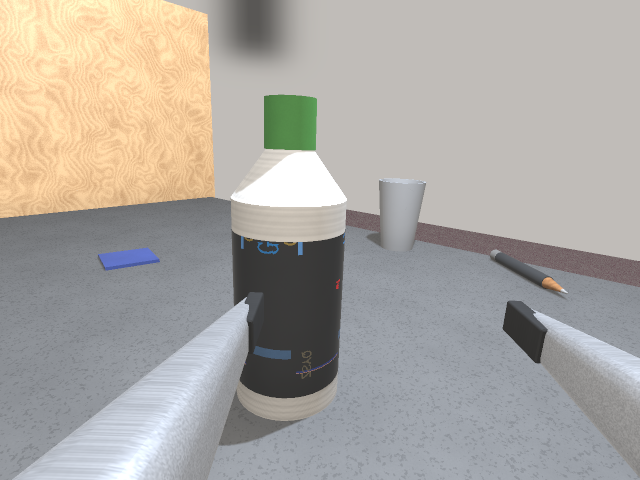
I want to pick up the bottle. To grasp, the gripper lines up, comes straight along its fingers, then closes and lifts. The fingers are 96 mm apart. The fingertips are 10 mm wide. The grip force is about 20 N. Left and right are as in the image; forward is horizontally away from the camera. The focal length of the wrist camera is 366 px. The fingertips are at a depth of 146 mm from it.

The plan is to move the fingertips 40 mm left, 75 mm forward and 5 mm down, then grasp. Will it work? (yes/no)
yes

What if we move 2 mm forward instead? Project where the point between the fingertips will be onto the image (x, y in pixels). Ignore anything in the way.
(383, 308)

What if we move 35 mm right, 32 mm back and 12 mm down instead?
(507, 391)

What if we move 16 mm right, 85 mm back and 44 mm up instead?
(614, 299)

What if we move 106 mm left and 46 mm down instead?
(130, 402)

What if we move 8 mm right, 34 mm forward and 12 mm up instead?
(391, 256)

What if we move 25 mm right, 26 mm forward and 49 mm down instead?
(416, 378)

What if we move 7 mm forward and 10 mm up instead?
(383, 281)

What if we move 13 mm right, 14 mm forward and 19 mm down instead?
(405, 336)
